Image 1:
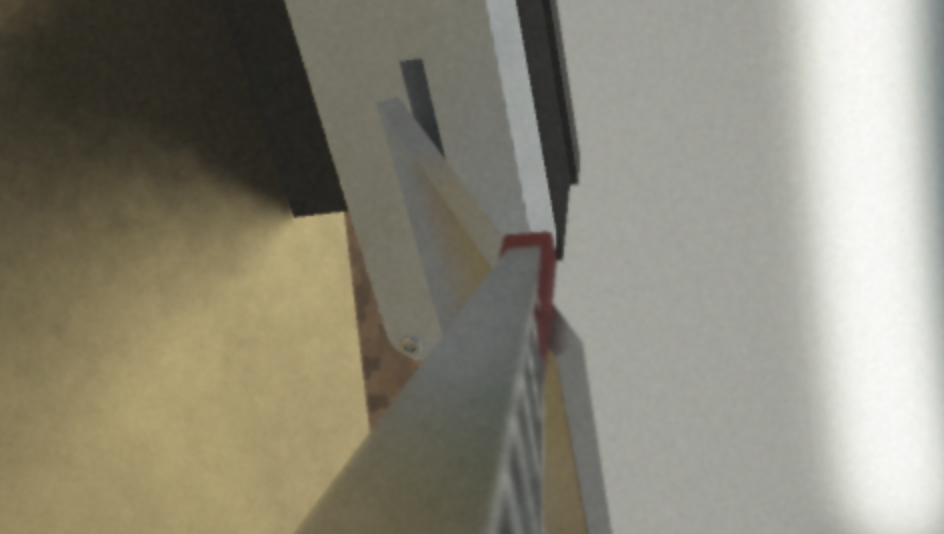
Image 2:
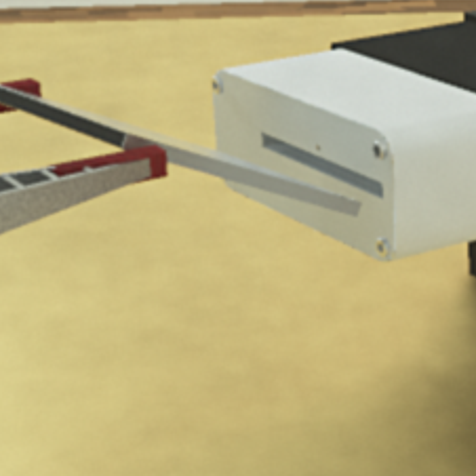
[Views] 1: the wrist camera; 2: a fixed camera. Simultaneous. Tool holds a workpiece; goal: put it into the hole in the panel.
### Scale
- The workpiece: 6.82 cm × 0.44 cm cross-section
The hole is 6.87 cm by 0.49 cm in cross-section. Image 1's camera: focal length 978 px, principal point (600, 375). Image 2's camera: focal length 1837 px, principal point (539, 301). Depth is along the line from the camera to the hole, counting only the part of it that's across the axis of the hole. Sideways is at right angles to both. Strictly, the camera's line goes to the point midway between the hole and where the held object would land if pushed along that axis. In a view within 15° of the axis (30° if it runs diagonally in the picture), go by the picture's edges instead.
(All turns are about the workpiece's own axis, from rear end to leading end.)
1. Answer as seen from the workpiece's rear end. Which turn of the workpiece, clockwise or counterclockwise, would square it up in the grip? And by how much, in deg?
clockwise, 4.0°

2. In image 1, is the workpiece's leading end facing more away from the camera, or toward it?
away

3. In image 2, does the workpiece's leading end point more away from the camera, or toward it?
away
